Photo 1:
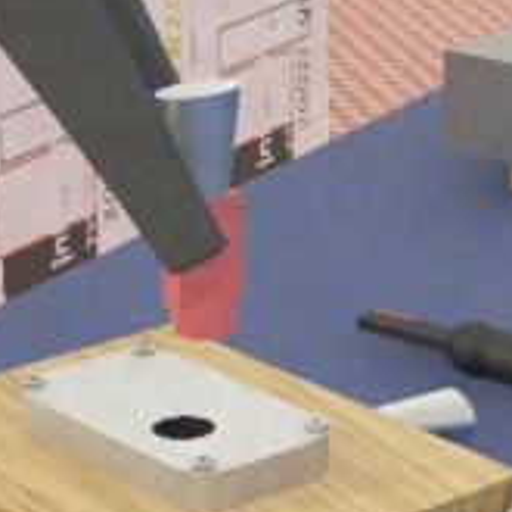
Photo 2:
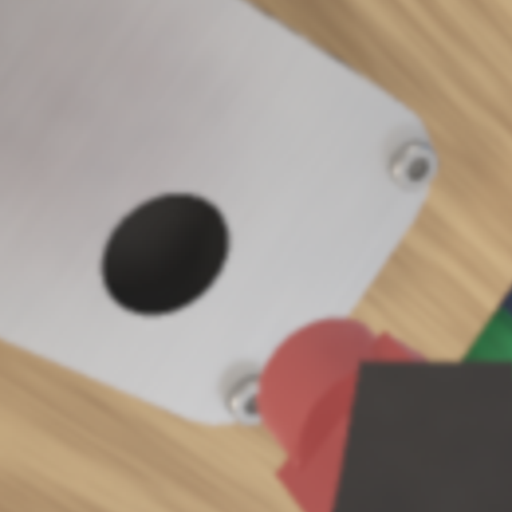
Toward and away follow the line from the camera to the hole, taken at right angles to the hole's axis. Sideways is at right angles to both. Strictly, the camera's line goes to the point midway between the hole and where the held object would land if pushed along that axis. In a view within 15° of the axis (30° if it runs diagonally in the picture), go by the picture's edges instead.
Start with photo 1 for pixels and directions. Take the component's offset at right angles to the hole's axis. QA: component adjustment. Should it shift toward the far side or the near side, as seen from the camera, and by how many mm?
Far side, 4.1 mm
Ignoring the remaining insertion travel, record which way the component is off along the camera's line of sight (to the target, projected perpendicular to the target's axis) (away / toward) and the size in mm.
Toward, 4.1 mm
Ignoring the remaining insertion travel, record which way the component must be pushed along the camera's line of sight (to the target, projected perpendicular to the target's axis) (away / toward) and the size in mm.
Away, 4.1 mm
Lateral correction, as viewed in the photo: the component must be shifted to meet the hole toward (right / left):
Left
